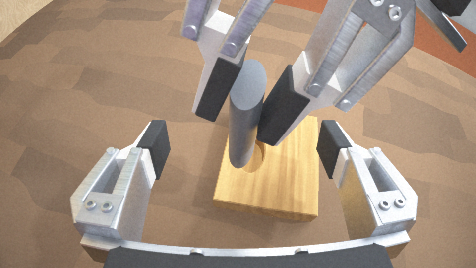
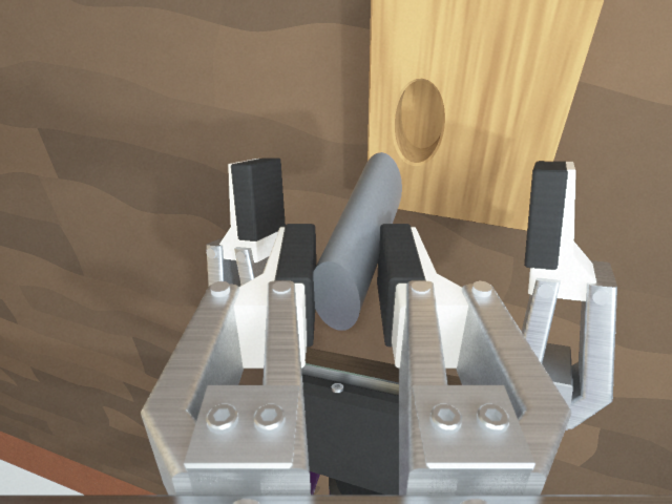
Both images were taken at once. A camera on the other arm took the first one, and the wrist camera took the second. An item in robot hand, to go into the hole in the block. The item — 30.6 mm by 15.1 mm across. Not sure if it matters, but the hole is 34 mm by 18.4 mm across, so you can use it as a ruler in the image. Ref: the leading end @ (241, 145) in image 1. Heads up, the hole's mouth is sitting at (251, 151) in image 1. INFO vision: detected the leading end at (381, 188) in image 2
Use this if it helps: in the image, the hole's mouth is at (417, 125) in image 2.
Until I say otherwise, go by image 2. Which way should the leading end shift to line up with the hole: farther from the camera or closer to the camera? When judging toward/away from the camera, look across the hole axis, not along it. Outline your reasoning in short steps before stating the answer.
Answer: Image 2: leading end at (381, 188), hole at (417, 125)
Image 1: leading end at (241, 145), hole at (251, 151)
Let g be the gap along the axis, d the offset away from image 2's camera, and s the offset to the right in image 2
s ≈ -2.6 mm
In image 2 it looks 25.3 mm out along the axis: 0.46 g + 0.89 d + 0.01 s = 25.3
In image 1 it looks 2.4 mm out along the axis: 0.53 g - 0.81 d - 0.24 s = 2.4
Solving: g = 26.2 mm, d = 14.9 mm
So: Closer

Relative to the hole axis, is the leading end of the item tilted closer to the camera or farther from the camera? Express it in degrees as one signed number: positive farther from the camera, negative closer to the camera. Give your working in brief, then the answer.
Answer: Leading end at (381, 188)
50 mm back along its center line: (339, 287)
If it were straight, that would be at (339, 279)
The difference has a component of 7.2 px farther from the camera
At about 2.28 px/mm, that's 7.2 / 2.28 = 3.2 mm
Its back end leans asin(3.2 / 50) = 4° that way, so its leading end points closer to the camera
So: -4

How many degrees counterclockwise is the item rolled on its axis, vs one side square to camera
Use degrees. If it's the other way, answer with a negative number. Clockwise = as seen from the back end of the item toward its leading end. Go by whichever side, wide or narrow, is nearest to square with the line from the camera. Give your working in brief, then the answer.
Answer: Across its leading end, its midline runs from (361, 185) to (401, 191)
Square to the camera, that would run from (362, 180) to (400, 196)
So it's rolled about 17° counterclockwise
So: 17

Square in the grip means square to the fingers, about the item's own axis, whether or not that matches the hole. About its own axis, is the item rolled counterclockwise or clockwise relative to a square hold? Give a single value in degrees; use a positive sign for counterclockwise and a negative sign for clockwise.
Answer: 3

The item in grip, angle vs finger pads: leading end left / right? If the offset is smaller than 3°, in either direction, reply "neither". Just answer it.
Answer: Right
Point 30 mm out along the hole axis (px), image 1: (256, 126)
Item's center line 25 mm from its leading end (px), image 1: (244, 121)
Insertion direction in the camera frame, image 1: [-0.05, 0.59, 0.81]
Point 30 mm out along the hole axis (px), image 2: (400, 163)
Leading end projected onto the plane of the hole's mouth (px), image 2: (397, 154)
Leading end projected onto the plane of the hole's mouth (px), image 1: (239, 166)

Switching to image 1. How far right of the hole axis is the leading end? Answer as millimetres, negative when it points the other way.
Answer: -7.3
